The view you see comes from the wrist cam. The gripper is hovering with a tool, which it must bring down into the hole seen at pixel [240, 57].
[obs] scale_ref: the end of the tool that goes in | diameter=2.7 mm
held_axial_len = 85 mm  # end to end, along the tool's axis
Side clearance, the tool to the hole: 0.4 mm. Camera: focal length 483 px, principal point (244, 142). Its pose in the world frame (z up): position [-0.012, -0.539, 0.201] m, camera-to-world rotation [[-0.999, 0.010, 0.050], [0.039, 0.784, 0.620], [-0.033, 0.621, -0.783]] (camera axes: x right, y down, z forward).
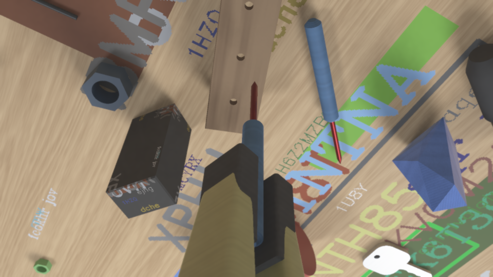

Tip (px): (254, 81)
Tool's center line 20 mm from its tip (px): (253, 109)
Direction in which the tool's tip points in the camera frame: [0.03, -0.62, 0.78]
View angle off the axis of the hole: 28.4 degrees
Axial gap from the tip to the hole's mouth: 1.02 cm
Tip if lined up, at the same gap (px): (239, 69)
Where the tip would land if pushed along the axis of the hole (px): (255, 69)
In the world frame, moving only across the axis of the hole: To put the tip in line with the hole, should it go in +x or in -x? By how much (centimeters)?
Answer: 0.59 cm +x
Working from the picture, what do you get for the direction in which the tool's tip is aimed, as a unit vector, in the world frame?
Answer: [0.00, 0.00, -1.00]
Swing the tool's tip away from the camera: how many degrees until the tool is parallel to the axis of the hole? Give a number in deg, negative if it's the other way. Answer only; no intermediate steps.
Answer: 0.0
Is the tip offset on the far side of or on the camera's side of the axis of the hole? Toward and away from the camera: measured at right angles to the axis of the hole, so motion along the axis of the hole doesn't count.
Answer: Far side
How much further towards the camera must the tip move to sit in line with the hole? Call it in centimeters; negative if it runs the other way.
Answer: +0.54
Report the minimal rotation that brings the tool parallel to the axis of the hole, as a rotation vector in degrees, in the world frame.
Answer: [0, 0, 0]
